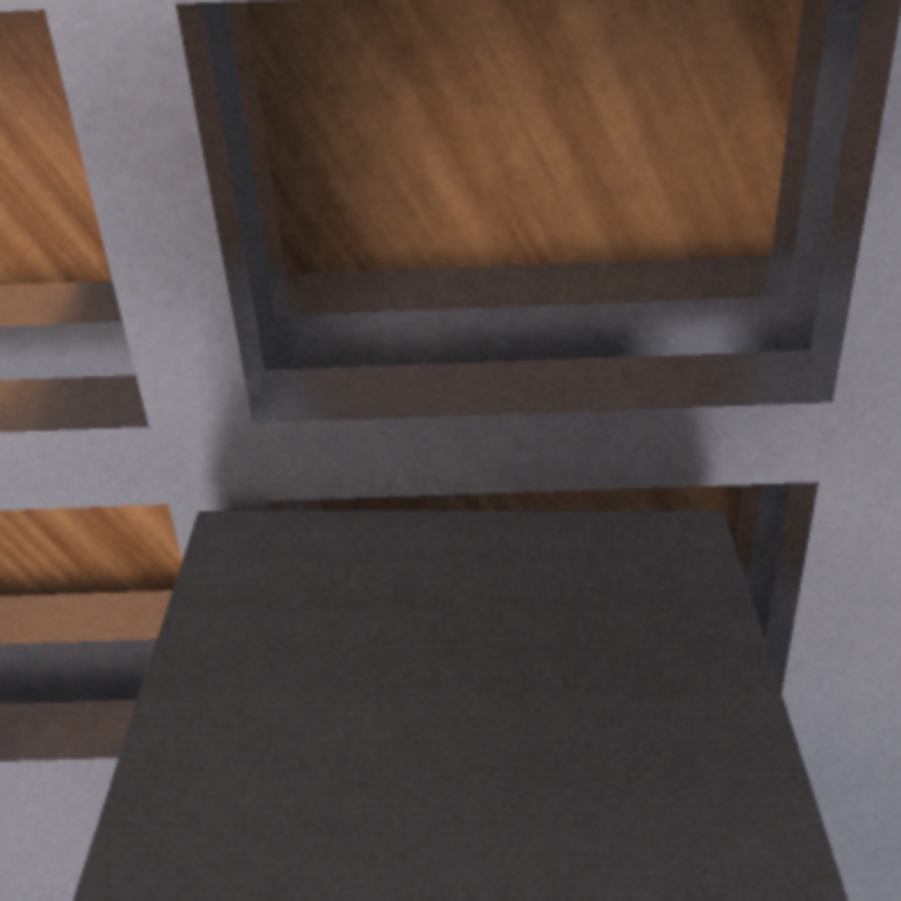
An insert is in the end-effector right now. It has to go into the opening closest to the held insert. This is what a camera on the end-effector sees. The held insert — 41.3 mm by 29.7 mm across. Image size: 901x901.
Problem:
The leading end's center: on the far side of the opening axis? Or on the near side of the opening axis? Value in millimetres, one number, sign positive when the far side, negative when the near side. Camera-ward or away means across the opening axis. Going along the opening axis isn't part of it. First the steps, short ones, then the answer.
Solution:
Leading end at (460, 643), opening at (542, 630)
Gap along the axis ≈ 3.1 mm
Pushed straight in, it lands at (460, 616)
Its miss has a component of 16.4 px to the near side
Scale that way ≈ 7.75 px/mm
Offset = 16.4 / 7.75 = 2.1 mm
Final answer: -2.1
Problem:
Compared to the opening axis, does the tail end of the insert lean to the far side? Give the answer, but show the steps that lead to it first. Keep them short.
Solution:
If it were straight, the insert would be seen about 49° from end-on
It's seen about 42° from end-on
Its tail end leans 49 - 42 = 7° to the near side, so its leading end points to the far side
Final answer: No
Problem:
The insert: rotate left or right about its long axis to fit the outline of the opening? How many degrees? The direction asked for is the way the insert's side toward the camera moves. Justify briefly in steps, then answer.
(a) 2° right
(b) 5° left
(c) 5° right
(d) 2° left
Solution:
Across its leading end, its midline runs from (232, 643) to (688, 643)
Matched to the opening, that would run from (233, 651) to (689, 636)
So it's rolled about 2° right
Final answer: d
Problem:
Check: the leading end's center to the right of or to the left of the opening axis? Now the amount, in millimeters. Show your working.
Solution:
Leading end at (460, 643), opening at (542, 630)
Gap along the axis ≈ 3.1 mm
Pushed straight in, it lands at (460, 616)
Its miss has a component of 81.2 px left
Scale that way ≈ 11.36 px/mm
Offset = 81.2 / 11.36 = 7.1 mm
Final answer: 7.1 mm left
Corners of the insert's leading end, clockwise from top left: (216, 513), (704, 513), (674, 758), (246, 758)
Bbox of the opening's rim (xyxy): [267, 481, 819, 752]
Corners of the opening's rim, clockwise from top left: (267, 500), (819, 481), (774, 738), (313, 752)
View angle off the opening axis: 49°
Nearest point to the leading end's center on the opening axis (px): (544, 657)
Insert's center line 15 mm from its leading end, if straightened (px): (461, 799)
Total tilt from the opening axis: 7°
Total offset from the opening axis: 7.5 mm
